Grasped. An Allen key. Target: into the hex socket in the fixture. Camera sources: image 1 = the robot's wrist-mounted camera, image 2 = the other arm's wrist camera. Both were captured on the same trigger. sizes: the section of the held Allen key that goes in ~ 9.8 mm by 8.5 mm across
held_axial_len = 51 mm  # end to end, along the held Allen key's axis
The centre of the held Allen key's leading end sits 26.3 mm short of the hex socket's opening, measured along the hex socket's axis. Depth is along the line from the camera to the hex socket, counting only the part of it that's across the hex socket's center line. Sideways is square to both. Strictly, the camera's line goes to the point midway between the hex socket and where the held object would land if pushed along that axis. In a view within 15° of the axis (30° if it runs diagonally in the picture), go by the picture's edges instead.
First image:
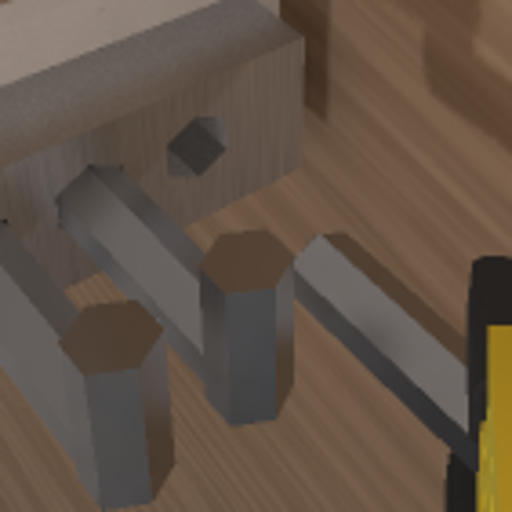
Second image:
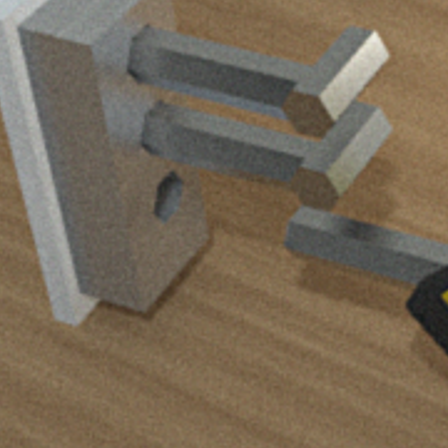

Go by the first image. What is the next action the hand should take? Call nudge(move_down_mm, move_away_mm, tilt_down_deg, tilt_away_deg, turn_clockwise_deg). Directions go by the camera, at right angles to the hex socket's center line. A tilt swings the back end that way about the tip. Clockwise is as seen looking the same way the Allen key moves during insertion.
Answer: nudge(-0.3, 0.1, 0, 0, 0)
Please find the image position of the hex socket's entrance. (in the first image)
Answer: (197, 147)
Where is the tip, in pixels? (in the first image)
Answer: (315, 260)
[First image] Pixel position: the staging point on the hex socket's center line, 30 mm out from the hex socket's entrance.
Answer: (336, 275)
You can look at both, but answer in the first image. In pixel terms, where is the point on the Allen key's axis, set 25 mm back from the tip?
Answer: (453, 388)
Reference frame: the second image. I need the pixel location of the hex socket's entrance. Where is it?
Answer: (168, 196)
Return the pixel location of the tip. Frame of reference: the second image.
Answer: (294, 230)
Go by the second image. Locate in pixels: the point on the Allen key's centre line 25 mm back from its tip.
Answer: (421, 265)
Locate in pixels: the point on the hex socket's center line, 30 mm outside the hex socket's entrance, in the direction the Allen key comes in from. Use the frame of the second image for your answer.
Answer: (313, 236)
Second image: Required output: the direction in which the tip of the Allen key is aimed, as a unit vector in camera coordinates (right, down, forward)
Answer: [-0.92, -0.27, 0.27]
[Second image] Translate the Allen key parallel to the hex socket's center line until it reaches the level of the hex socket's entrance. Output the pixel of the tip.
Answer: (168, 195)
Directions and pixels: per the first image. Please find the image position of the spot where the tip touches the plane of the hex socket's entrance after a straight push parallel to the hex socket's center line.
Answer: (195, 148)
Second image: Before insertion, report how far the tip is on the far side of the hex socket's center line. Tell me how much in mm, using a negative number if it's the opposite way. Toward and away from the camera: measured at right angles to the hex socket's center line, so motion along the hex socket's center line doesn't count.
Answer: -0.3
